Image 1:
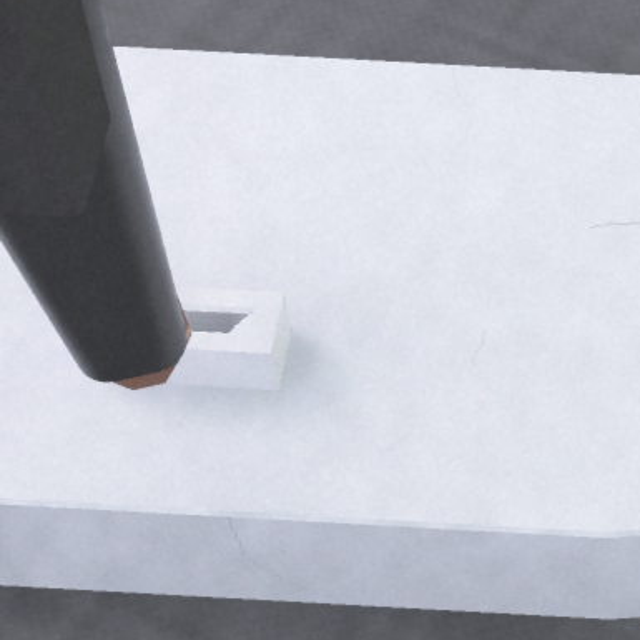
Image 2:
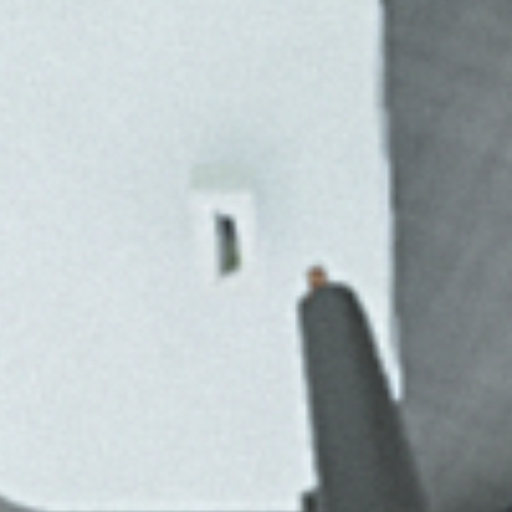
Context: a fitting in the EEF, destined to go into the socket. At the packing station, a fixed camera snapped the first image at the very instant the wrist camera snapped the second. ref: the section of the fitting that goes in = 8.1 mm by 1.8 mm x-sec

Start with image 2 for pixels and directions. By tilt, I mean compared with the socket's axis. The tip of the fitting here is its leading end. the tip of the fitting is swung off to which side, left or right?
left
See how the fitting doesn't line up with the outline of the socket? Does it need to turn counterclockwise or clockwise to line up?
clockwise
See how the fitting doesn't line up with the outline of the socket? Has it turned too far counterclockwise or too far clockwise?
counterclockwise
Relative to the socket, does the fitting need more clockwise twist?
Yes.
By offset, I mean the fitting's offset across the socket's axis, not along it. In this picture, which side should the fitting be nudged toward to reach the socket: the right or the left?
It should be nudged toward the left.
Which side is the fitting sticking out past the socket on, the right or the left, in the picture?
right
